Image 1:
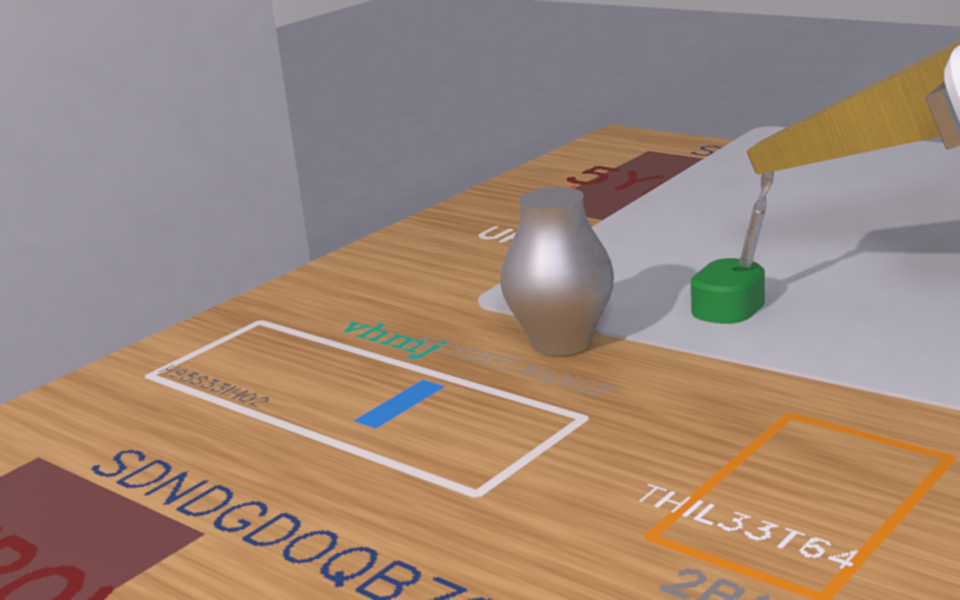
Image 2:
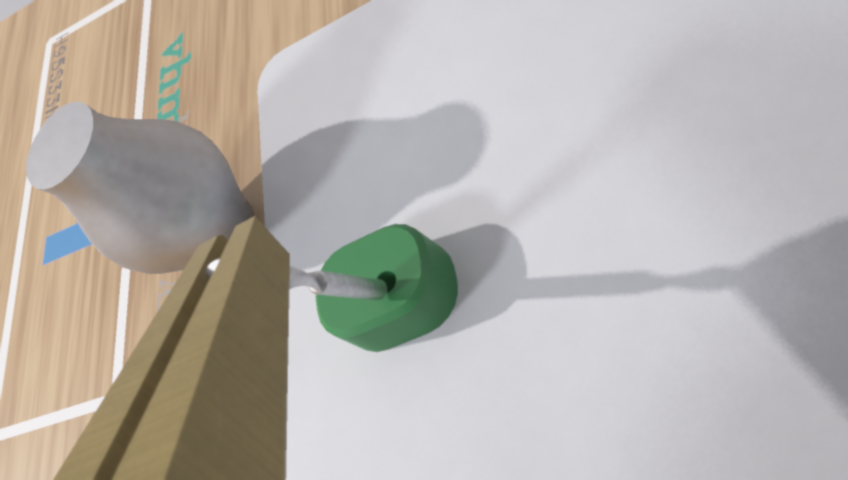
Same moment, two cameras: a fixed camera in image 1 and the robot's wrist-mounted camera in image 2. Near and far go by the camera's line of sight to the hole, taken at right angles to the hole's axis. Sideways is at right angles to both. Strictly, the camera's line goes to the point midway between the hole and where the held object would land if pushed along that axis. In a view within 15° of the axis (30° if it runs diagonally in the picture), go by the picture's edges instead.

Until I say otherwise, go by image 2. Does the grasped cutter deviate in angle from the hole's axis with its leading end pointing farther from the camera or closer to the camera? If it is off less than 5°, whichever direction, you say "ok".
farther

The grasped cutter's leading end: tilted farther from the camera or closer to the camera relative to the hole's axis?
farther

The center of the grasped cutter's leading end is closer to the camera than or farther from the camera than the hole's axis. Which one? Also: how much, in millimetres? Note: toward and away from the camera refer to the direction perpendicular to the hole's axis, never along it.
1.3 mm closer

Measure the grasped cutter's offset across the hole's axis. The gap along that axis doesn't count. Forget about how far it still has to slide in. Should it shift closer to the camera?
No

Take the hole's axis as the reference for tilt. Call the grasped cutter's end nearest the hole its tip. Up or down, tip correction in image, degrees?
Down 11°
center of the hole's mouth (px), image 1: [739, 268]
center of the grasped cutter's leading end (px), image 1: [744, 265]
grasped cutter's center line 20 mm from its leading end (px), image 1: [756, 221]
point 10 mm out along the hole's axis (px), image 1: [739, 245]
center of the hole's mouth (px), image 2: [385, 281]
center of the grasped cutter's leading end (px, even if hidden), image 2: [378, 290]
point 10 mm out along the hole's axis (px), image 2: [362, 268]
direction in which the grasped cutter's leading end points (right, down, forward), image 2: [0.46, 0.12, 0.88]
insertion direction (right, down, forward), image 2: [0.50, 0.36, 0.79]
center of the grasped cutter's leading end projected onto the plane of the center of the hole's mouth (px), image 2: [384, 293]
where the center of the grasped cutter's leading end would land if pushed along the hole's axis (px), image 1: [744, 270]

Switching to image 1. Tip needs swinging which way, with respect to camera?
Toward the camera.

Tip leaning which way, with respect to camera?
Away from the camera.
